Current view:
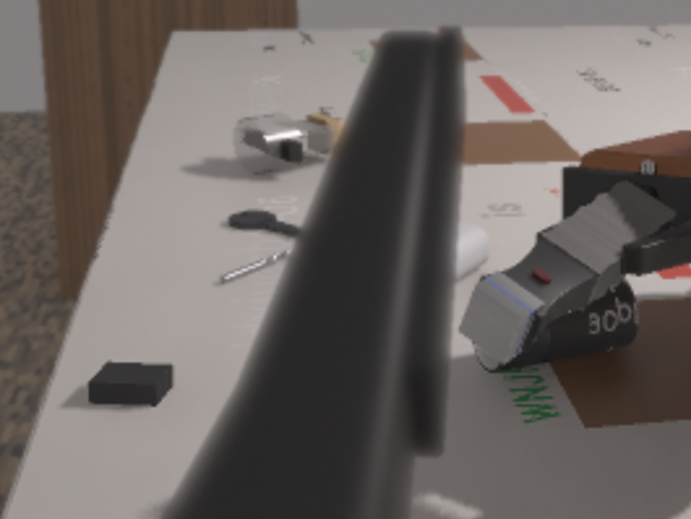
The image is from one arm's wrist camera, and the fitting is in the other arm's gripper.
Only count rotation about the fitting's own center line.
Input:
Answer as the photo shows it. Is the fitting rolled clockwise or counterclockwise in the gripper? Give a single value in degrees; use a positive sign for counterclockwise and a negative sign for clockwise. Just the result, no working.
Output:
-28

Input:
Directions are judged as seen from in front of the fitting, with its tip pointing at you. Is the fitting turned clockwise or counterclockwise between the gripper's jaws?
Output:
clockwise

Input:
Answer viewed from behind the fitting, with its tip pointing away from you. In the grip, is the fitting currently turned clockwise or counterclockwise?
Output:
counterclockwise
